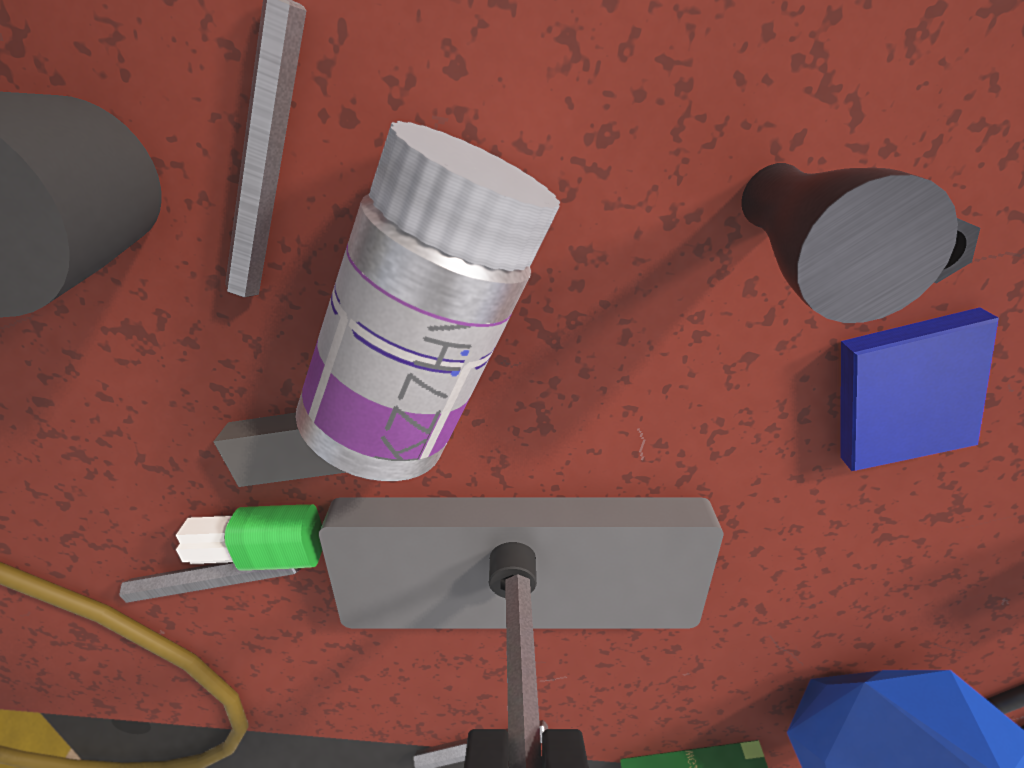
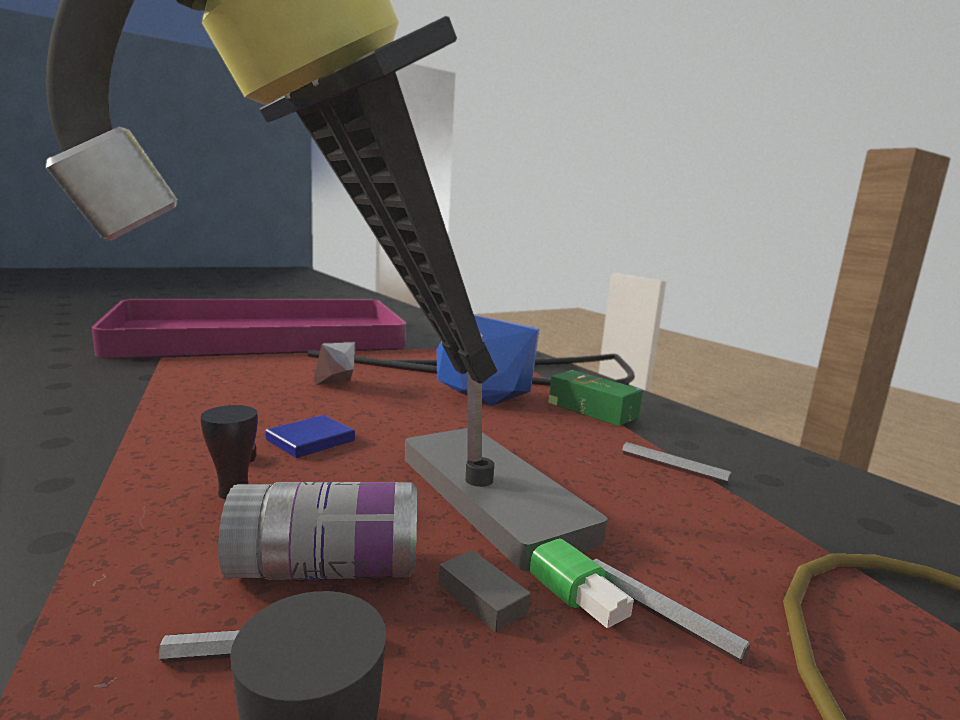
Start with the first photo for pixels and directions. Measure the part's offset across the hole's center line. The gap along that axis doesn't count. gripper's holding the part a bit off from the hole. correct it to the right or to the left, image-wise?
to the left

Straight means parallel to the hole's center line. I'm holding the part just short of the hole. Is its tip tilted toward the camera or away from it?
Away from the camera.

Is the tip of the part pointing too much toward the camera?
No

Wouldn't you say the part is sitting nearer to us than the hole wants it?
Yes

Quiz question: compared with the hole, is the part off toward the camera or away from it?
Toward it

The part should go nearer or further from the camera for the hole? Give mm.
Further, 2.5 mm.

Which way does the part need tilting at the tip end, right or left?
Right

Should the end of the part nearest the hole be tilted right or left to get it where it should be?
right

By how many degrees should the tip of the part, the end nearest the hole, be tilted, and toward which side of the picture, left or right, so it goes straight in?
2° to the right
